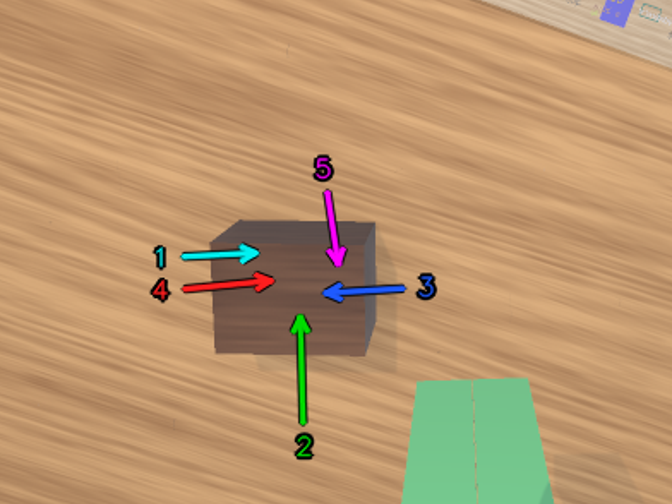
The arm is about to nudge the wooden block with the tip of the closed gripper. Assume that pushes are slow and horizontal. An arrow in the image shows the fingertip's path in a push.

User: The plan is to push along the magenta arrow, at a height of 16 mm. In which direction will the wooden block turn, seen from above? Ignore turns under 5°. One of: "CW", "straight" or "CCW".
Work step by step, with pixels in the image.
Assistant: The push goes from (327, 192) to (338, 263).
In the image, it goes mostly down.
The center of mass is at (299, 284).
The push's line passes right of the center of mass.
Pushing down, right of the center of mass, turns it clockwise.
Answer: CW
